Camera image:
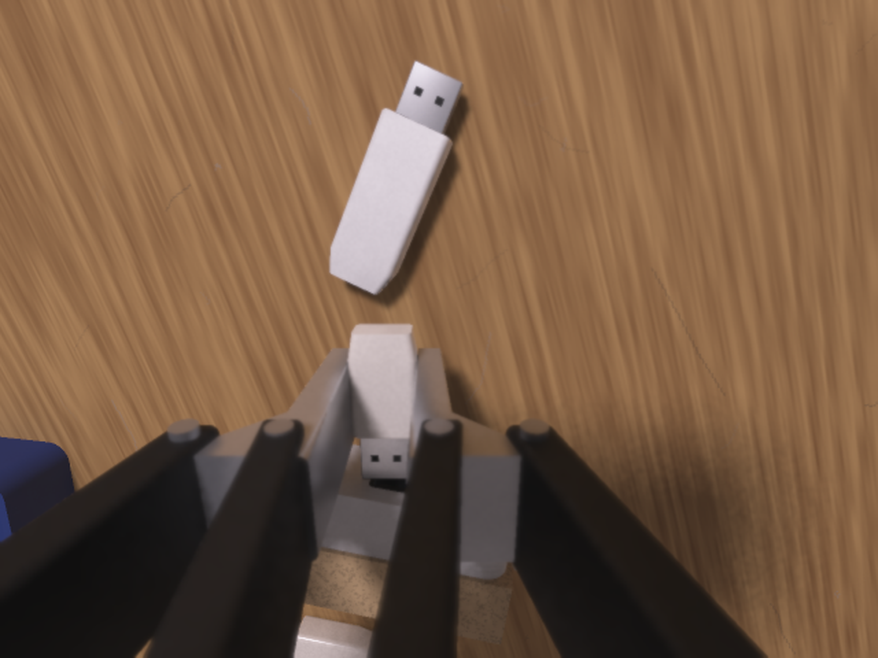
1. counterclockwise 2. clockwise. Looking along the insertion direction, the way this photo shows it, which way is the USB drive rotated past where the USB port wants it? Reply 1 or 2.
1

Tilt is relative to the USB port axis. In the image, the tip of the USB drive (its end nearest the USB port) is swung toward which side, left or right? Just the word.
right

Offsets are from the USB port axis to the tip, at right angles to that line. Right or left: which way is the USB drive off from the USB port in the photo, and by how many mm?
Left, 3.1 mm

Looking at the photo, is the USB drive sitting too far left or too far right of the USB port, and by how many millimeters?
Too far left, 3.1 mm

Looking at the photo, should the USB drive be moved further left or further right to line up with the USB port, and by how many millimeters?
Further right, 3.1 mm
